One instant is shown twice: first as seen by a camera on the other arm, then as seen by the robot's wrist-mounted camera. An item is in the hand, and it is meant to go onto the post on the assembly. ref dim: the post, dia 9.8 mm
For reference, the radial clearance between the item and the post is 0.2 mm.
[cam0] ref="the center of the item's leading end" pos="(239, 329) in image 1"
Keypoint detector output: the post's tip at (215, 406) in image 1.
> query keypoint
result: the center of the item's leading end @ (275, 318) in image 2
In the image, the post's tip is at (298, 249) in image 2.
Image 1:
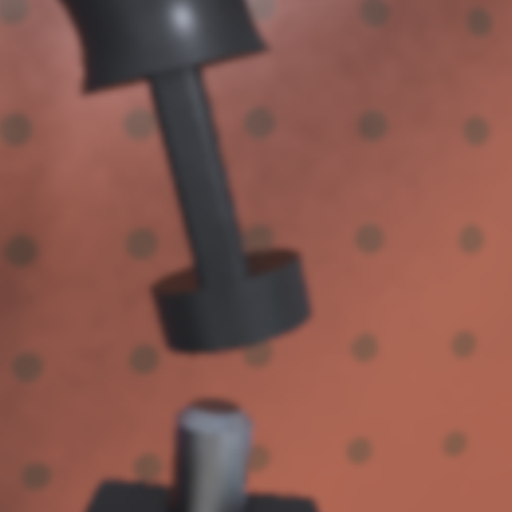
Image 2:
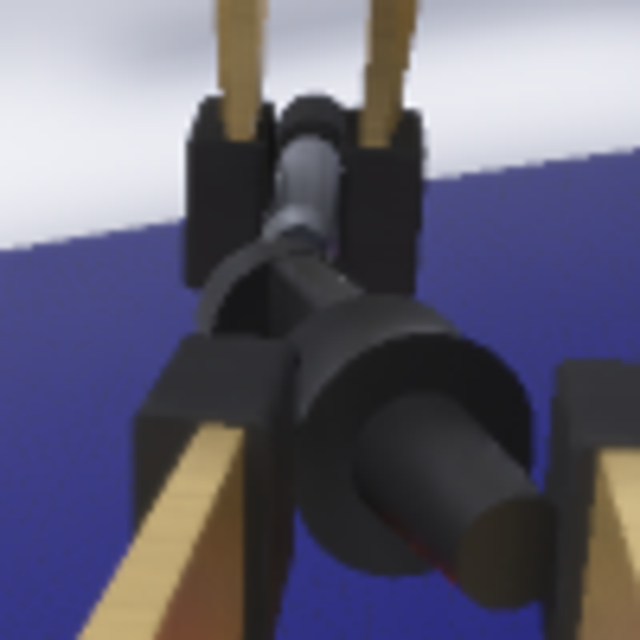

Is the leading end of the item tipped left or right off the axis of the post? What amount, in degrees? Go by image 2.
left, 18.2°
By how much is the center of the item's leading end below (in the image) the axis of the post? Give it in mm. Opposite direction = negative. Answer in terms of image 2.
6.3
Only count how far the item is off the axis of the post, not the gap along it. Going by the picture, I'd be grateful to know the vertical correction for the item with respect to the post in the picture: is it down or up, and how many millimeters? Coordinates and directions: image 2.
Up, 6.3 mm
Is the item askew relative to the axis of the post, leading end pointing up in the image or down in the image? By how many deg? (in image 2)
up, 1.2°
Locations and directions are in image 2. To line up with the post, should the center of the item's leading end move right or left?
right
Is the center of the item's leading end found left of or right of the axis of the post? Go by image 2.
left
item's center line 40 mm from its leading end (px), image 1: (162, 21)
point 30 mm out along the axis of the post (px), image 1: (237, 162)
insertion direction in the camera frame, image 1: [-0.08, 0.91, 0.42]
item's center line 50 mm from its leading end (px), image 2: (431, 472)
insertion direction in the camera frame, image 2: [-0.04, -0.29, 0.96]
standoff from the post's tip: 8.3 mm
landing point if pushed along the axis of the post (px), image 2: (278, 300)
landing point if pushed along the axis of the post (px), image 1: (233, 391)
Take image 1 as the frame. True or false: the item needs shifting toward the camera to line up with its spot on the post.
True
